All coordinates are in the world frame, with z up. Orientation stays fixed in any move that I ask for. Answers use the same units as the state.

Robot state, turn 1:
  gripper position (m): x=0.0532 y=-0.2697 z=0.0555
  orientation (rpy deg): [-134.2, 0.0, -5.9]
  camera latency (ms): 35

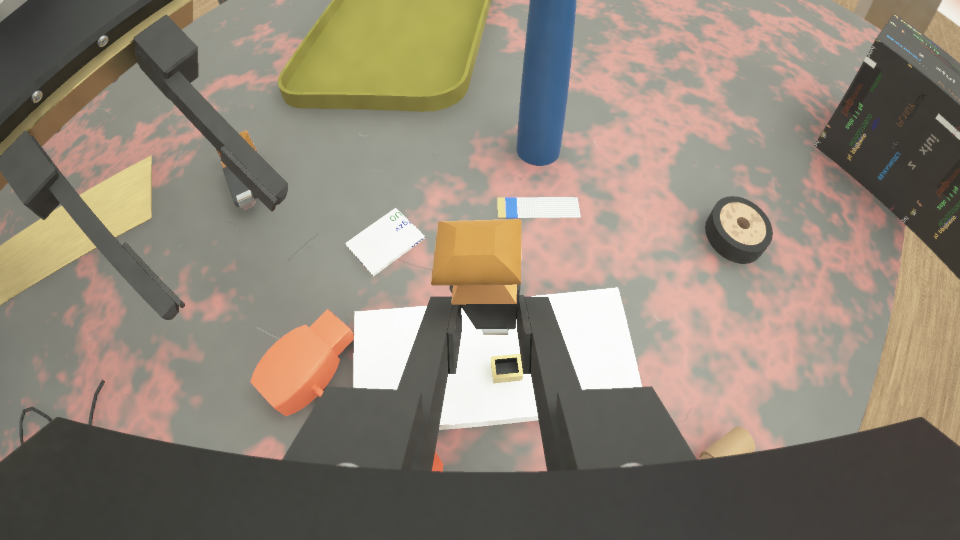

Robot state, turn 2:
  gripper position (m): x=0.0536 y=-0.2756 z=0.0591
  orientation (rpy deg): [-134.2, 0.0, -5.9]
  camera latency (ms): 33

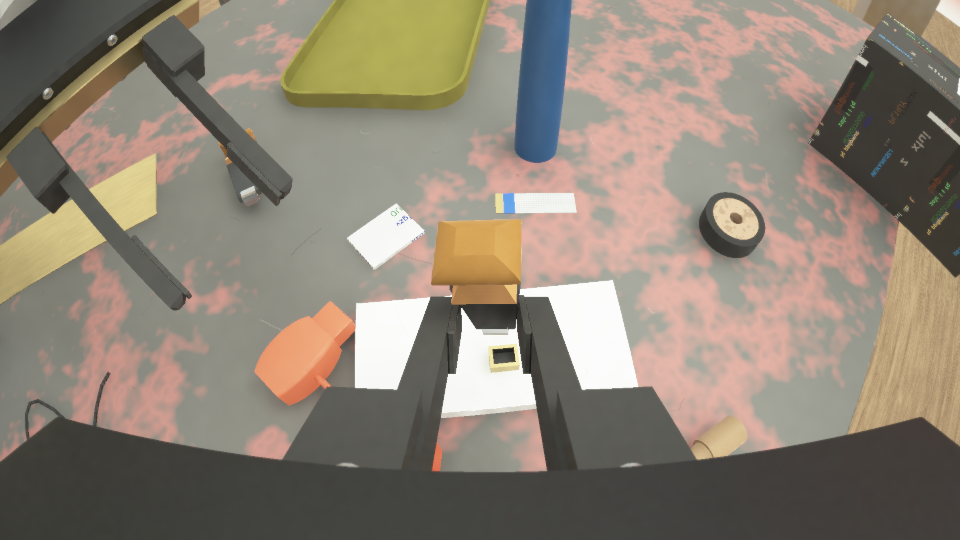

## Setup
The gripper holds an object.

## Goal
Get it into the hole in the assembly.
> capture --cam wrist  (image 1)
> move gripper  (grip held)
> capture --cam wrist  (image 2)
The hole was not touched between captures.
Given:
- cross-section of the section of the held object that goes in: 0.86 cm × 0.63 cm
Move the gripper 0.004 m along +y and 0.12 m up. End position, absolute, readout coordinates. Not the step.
x=0.0536 y=-0.2716 z=0.1791
